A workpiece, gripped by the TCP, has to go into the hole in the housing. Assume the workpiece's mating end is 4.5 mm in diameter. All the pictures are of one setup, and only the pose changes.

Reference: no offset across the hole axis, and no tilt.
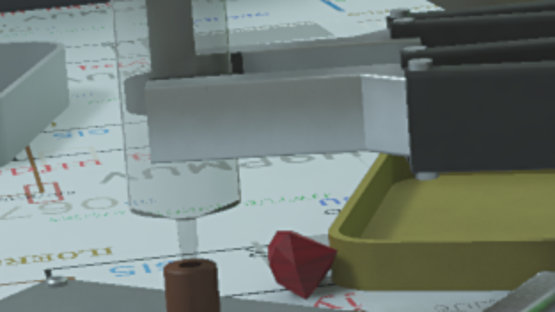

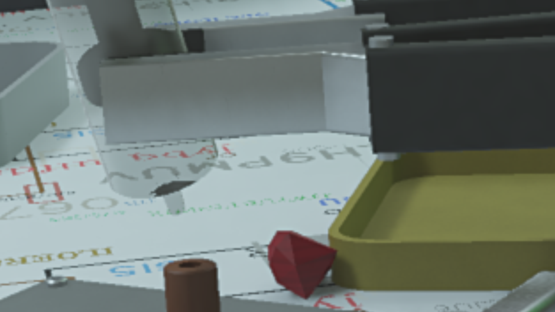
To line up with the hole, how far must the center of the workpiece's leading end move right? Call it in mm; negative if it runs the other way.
2

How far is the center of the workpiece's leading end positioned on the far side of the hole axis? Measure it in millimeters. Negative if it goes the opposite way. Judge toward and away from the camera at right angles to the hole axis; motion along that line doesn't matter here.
1

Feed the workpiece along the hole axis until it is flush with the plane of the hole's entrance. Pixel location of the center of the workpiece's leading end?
(181, 264)

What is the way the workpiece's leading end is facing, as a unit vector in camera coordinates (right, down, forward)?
[0.28, 0.85, 0.45]

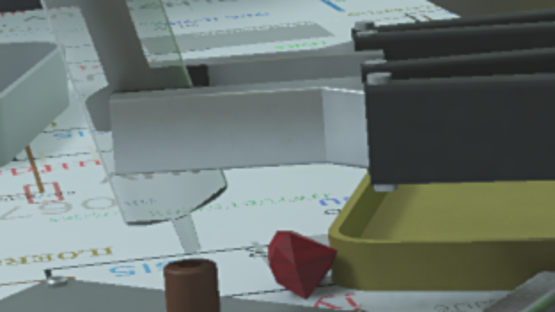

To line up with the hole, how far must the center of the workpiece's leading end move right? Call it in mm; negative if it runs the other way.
-1

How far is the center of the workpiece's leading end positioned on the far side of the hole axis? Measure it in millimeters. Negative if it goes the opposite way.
7

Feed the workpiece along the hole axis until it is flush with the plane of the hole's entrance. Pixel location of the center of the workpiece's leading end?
(193, 255)

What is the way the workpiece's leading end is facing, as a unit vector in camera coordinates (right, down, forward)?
[0.34, 0.92, 0.19]
